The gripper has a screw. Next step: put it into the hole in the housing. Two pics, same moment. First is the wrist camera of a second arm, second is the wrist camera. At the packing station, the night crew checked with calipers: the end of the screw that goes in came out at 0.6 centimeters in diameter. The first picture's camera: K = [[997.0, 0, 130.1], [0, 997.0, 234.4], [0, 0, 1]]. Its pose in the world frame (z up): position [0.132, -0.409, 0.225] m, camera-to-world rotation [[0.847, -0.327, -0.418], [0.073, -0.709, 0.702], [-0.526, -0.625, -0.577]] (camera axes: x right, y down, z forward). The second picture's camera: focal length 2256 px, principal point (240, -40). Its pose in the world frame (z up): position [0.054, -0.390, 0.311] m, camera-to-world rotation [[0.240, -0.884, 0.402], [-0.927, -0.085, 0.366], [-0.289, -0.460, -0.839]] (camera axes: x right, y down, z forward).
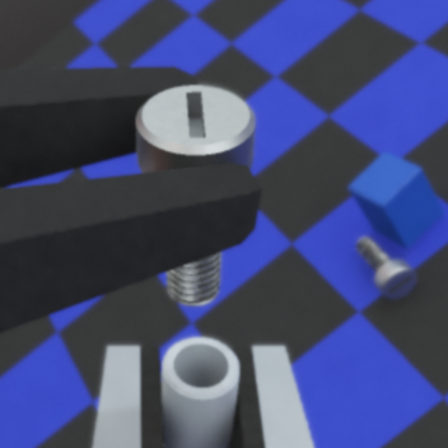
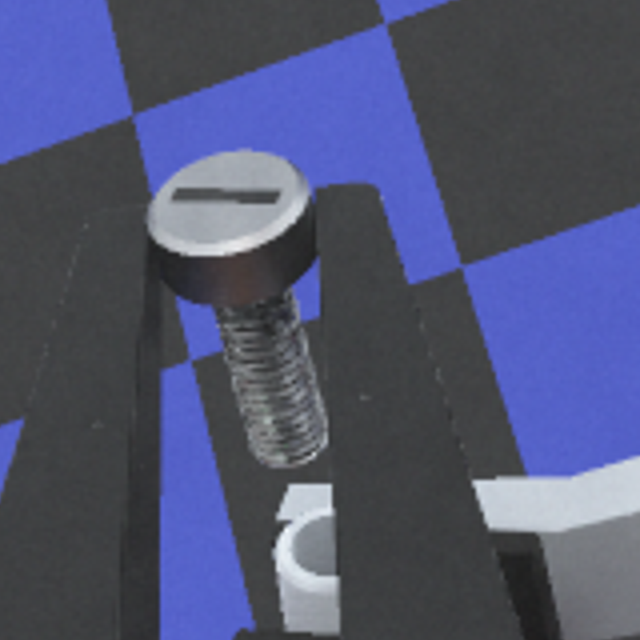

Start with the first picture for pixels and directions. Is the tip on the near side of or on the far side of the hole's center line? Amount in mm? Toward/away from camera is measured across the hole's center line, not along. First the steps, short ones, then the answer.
The first picture: tip at (193, 289), hole at (201, 365)
The second picture: tip at (290, 441), hole at (333, 545)
Let g be the gap along the axis, d the offset away from the first picture's camera, and s the offset to the right in the first picture
s ≈ -1.5 mm
In the first picture it looks 8.2 mm out along the axis: 0.61 g + 0.79 d + 0.01 s = 8.2
In the second picture it looks -2.0 mm across the axis (right is positive): -0.9 d + 0.44 s = -2.0
Solving: g = 11.5 mm, d = 1.5 mm
Answer: Far side, 1.5 mm
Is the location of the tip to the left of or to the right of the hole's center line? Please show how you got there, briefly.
Tip at (193, 289), hole at (201, 365)
Gap along the axis ≈ 11.5 mm
Pushed straight in, it lands at (188, 354)
Its miss has a component of 13.0 px left
Scale that way ≈ 8.56 px/mm
Offset = 13.0 / 8.56 = 1.5 mm
Answer: Left
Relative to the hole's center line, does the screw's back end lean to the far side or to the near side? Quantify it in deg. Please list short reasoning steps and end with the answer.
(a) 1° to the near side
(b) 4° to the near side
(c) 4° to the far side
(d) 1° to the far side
If it were straight, the screw would be seen about 42° from end-on
It's seen about 46° from end-on
Its back end leans 46 - 42 = 4° to the far side, so its tip points to the near side
Answer: c
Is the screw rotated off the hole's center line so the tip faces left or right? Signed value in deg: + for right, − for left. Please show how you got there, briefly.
Tip at (193, 289)
20 mm back along its center line: (195, 138)
If it were straight, that would be at (202, 149)
The difference has a component of 8.3 px left
At about 10.45 px/mm, that's 8.3 / 10.45 = 0.8 mm
Its back end leans asin(0.8 / 20) = 2° that way, so its tip points right
Answer: 2
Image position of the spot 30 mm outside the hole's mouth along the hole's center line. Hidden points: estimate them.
(216, 172)
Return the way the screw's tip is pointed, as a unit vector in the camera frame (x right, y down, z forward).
[0.03, 0.76, 0.65]
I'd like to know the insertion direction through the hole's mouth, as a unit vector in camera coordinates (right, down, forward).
[0.00, 0.70, 0.71]
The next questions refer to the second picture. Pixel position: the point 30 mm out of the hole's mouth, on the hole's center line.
(290, 231)
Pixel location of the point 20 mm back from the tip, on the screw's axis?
(234, 228)
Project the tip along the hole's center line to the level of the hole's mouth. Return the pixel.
(307, 555)
